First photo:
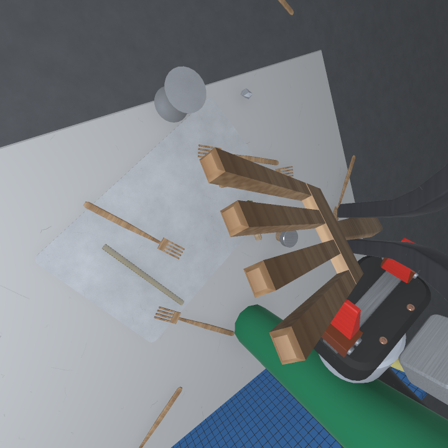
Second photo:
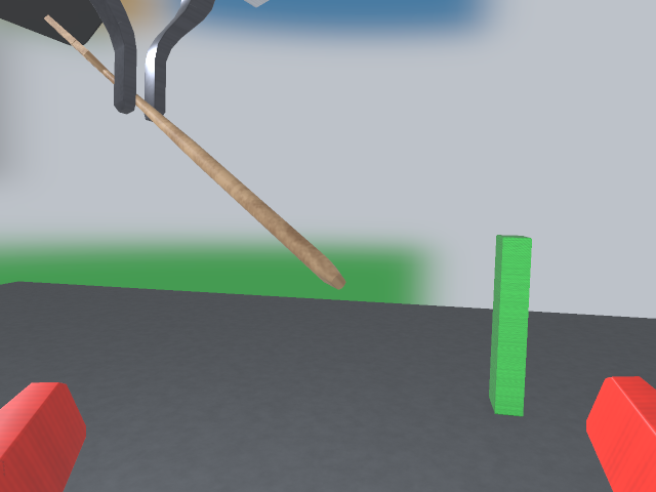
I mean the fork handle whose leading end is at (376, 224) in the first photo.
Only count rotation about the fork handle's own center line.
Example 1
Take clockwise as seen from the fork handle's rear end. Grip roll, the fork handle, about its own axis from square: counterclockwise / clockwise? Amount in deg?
27° counterclockwise
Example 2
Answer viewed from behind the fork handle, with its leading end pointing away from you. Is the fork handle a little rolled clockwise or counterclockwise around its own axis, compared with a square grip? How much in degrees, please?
27° counterclockwise
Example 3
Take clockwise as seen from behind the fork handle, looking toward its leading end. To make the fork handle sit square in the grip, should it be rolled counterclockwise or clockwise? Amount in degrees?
27° clockwise
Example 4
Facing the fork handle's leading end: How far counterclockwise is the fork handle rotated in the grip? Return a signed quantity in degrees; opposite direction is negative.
-27
